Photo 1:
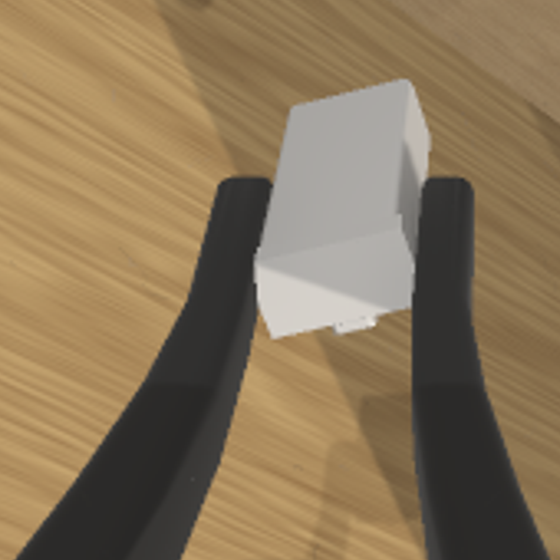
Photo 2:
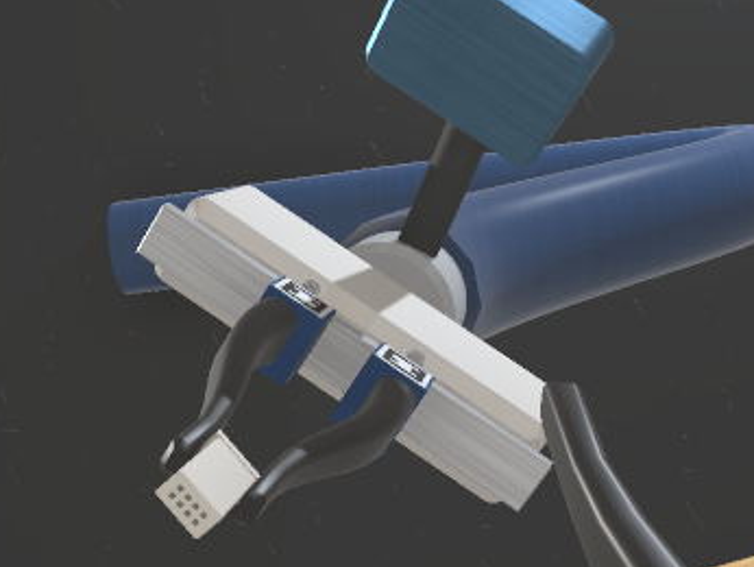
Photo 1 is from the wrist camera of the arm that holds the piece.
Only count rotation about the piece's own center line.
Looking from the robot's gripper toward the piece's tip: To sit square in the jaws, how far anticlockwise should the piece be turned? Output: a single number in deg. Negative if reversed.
-15
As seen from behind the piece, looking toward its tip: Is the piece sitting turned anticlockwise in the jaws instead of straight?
Yes
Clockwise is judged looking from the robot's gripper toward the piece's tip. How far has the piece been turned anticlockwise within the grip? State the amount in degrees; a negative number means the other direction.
15
